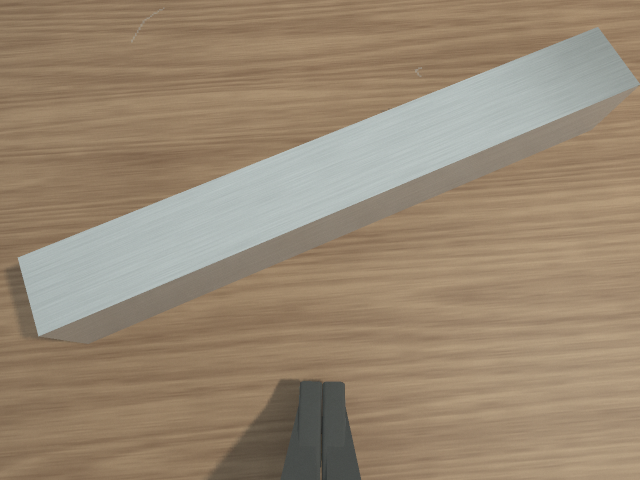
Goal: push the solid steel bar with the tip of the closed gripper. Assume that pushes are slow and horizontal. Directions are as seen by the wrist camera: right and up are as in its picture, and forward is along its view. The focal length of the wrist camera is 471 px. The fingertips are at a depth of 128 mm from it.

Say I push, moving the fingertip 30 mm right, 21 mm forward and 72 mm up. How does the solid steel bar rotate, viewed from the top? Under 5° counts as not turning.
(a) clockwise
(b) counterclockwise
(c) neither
b

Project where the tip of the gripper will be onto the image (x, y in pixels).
[417, 142]

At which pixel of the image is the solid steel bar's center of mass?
[343, 185]
